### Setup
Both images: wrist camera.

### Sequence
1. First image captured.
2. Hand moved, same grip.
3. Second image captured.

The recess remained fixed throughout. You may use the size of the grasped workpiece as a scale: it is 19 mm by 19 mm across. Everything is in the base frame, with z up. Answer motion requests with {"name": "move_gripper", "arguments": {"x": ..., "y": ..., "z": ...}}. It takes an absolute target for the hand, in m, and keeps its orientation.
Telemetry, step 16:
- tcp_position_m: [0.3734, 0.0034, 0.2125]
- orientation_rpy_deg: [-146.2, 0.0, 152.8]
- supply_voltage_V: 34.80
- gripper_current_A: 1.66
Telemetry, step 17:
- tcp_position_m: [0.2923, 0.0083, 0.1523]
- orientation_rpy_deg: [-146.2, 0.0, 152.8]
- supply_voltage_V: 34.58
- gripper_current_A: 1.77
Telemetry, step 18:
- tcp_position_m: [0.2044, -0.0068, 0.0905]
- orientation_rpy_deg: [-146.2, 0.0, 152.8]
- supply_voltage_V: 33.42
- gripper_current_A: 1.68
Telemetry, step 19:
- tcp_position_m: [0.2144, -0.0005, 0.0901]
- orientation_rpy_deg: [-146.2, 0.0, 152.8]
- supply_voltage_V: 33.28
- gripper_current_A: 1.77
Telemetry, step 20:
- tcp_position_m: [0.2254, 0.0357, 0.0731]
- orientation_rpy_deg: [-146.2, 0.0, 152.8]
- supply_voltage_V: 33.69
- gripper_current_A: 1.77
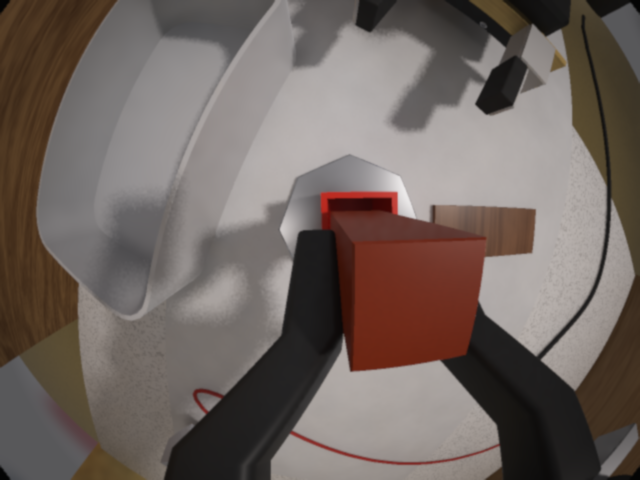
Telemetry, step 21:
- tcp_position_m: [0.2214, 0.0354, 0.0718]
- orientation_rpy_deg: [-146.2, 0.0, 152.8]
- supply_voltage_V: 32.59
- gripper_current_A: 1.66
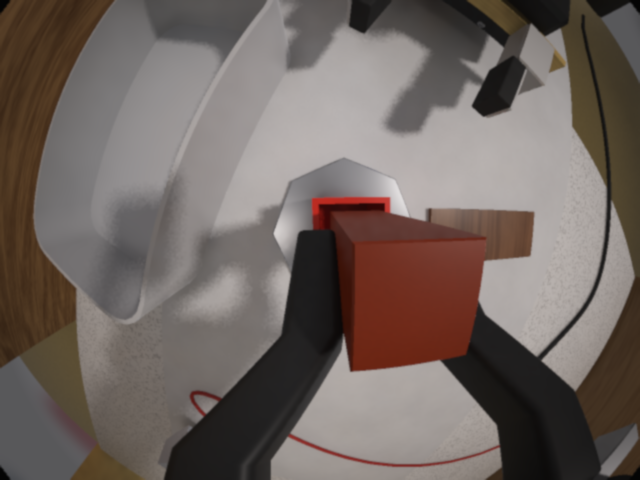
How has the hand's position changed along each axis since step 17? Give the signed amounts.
[-0.0709, 0.0271, -0.0805]
